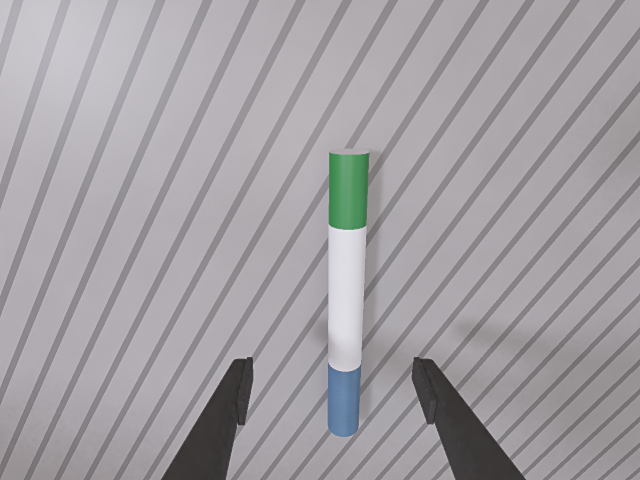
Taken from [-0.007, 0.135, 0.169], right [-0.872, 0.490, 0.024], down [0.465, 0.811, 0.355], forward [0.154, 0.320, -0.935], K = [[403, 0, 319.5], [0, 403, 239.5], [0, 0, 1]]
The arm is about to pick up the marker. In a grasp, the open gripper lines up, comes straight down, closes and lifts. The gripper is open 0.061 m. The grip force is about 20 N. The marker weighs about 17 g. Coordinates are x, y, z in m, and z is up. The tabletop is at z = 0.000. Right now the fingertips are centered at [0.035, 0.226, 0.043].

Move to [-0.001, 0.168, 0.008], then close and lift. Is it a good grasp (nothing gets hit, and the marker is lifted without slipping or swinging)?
Yes
